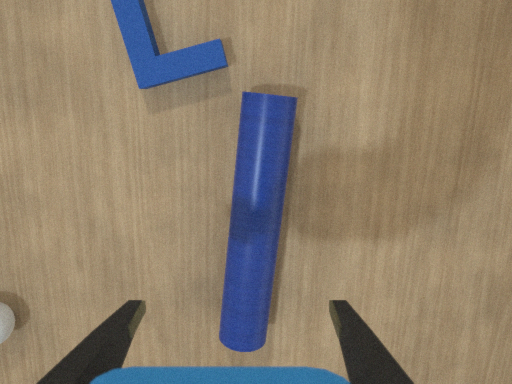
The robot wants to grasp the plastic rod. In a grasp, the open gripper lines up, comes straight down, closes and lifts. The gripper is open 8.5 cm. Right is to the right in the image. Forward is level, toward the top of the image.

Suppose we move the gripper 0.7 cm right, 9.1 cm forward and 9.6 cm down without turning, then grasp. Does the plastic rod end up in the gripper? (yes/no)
yes

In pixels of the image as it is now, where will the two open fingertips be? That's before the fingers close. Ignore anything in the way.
(188, 101) and (319, 101)

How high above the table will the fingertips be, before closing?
0.8 cm

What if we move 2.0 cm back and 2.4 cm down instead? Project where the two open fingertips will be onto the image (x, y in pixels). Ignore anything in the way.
(161, 314) and (319, 314)

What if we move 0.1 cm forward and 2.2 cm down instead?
(157, 281) and (321, 281)

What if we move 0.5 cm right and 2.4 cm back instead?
(160, 351) and (337, 350)

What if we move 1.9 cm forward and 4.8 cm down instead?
(167, 230) and (315, 230)

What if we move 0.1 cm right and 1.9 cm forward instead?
(145, 267) and (333, 267)

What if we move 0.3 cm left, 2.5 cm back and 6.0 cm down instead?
(171, 289) and (305, 289)

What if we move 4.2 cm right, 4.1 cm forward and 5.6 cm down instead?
(240, 190) and (387, 190)

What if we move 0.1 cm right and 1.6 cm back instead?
(150, 334) and (328, 334)
